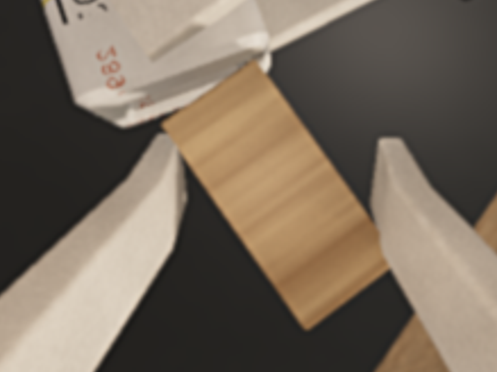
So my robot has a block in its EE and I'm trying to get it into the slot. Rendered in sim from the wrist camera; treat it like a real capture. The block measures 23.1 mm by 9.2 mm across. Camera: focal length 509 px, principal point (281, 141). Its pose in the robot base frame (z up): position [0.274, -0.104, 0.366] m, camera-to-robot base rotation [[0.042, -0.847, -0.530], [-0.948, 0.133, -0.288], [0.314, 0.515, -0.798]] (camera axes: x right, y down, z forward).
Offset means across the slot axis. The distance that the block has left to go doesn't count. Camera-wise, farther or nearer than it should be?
Nearer
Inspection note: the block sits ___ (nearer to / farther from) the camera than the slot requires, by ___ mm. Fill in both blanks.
Nearer to, 5 mm
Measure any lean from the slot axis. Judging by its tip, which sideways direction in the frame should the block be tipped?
Right
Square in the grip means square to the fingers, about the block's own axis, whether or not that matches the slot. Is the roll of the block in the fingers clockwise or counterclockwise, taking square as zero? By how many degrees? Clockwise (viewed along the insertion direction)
clockwise, 2°
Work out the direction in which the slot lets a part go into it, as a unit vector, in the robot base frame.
[0.71, 0.17, -0.68]
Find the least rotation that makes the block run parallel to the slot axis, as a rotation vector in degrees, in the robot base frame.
[-10, -1, -11]
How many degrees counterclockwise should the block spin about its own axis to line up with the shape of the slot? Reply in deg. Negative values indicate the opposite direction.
0
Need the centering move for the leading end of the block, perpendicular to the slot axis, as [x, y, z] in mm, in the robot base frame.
[-4.8, 3.5, -4.1]
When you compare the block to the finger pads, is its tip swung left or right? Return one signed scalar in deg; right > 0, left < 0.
-37
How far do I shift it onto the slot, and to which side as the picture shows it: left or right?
5 mm to the left
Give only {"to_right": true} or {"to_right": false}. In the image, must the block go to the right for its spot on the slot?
{"to_right": false}
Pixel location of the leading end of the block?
(209, 94)
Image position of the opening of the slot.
(186, 93)
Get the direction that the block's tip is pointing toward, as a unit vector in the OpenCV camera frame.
[-0.58, -0.81, 0.05]
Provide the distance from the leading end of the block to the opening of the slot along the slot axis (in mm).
3 mm
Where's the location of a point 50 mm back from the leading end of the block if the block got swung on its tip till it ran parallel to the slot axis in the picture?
(293, 324)
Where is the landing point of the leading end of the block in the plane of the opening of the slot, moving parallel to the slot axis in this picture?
(204, 80)
